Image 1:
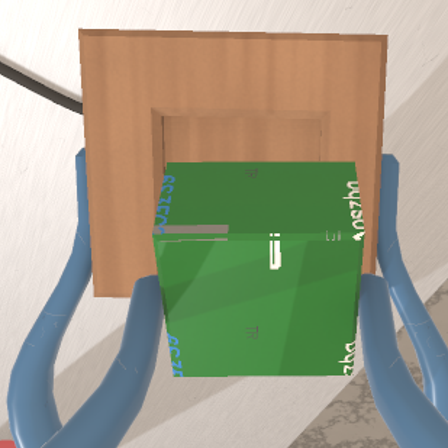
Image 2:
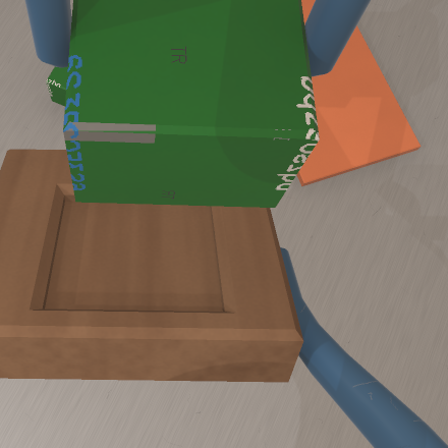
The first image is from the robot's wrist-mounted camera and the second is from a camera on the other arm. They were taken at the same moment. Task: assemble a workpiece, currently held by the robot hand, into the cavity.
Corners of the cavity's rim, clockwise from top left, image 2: [63, 188], [211, 190], [226, 305], [41, 302]
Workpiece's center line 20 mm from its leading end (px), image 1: [261, 303]

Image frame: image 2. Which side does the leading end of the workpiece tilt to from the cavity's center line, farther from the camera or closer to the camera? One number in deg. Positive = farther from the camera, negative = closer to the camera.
25

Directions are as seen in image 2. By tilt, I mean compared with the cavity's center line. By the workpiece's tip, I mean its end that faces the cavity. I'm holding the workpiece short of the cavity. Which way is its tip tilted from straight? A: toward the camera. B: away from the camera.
B

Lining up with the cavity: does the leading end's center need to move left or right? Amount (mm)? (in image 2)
Left, 7.1 mm

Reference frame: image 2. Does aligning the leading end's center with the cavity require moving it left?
Yes

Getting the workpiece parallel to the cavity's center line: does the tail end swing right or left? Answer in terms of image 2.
Left

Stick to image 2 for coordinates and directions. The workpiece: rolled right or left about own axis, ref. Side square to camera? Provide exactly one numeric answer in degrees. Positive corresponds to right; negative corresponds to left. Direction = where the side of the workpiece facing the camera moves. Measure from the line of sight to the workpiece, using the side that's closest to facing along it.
9
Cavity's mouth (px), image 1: [240, 198]
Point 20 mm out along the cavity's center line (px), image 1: [232, 214]
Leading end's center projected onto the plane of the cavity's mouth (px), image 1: [271, 205]
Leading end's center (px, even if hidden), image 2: [174, 123]
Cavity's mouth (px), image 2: [135, 240]
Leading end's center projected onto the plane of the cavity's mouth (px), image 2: [167, 245]

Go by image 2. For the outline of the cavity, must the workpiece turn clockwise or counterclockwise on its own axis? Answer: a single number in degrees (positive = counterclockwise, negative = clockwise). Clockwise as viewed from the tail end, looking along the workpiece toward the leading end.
-1
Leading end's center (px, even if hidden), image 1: [263, 233]

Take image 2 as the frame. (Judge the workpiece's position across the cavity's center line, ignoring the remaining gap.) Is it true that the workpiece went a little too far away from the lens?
No

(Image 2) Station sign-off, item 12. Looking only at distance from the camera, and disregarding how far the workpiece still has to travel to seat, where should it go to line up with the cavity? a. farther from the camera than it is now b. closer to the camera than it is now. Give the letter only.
a
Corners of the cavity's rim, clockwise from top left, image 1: [160, 116], [321, 119], [316, 275], [164, 271]
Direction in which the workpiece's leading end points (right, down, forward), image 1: [-0.01, -0.66, 0.75]
